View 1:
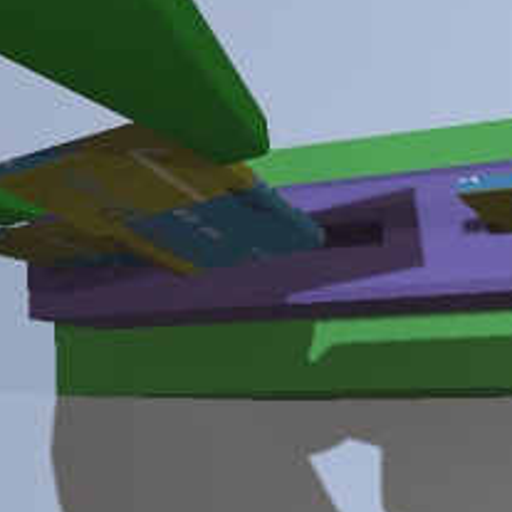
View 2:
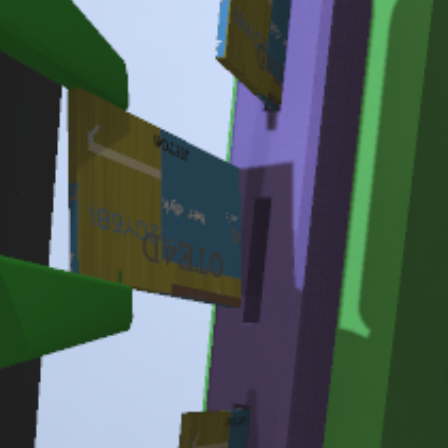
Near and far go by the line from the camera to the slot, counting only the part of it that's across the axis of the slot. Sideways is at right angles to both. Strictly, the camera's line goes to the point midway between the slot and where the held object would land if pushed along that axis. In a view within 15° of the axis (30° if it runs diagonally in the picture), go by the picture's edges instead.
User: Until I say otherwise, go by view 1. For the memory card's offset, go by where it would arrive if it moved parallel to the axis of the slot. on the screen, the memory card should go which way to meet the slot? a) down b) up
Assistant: b
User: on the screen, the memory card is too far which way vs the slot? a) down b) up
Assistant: a
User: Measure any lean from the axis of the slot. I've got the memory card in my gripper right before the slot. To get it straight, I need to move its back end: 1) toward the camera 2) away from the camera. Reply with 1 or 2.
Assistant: 1
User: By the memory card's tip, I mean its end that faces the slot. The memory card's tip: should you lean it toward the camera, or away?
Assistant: away
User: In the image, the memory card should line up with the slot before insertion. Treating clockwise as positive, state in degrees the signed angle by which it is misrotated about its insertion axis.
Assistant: -7°
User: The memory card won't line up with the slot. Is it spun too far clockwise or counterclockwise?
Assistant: It's spun 7° too far counterclockwise.
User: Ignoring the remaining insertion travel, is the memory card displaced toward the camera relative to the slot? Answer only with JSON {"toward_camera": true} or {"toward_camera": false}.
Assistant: {"toward_camera": true}
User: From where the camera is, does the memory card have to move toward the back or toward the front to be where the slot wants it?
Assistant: back
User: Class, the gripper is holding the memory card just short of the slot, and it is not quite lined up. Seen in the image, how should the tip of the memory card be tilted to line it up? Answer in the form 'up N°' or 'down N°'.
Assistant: up 8°
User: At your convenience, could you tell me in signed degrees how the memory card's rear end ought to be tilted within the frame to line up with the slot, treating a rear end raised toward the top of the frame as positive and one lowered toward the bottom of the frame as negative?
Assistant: -8°
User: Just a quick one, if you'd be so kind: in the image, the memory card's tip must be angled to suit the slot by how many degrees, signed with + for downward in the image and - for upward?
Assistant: -8°
